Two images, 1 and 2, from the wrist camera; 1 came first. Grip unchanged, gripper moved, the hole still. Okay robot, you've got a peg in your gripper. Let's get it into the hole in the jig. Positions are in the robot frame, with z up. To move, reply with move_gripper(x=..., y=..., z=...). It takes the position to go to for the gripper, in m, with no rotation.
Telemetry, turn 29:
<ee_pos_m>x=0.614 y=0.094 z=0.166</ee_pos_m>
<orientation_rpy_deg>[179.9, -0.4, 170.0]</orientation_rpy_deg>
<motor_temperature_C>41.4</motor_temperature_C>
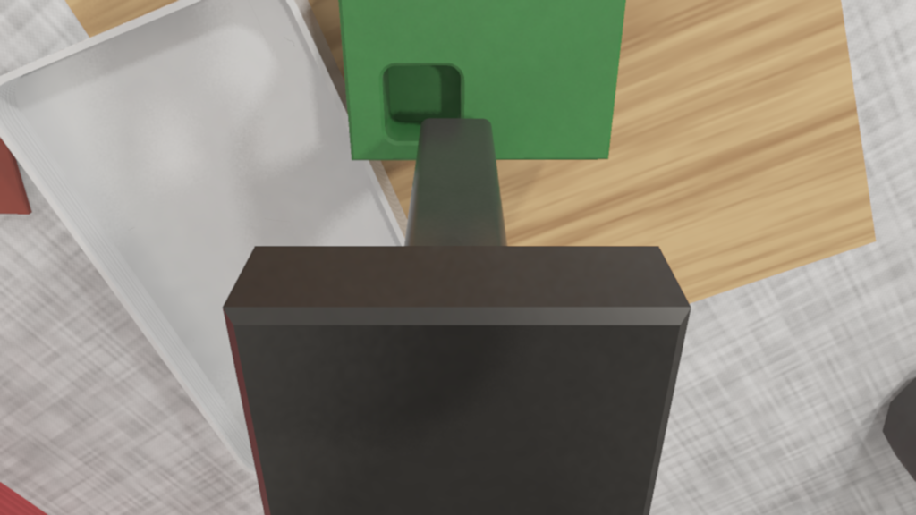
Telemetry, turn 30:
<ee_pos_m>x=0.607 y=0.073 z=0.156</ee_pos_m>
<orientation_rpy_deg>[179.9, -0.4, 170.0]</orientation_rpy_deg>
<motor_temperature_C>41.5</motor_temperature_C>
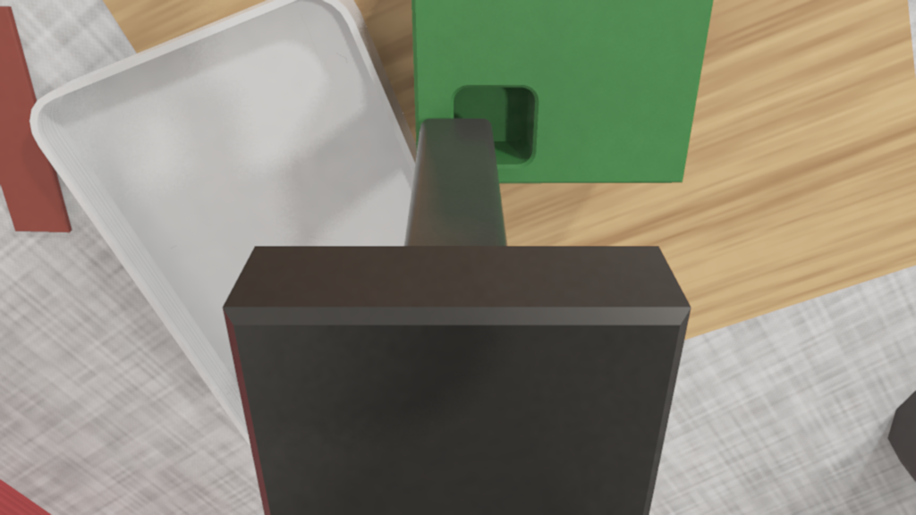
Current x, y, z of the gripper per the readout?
x=0.607 y=0.073 z=0.156
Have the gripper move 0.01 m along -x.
move_gripper(x=0.597, y=0.073, z=0.156)
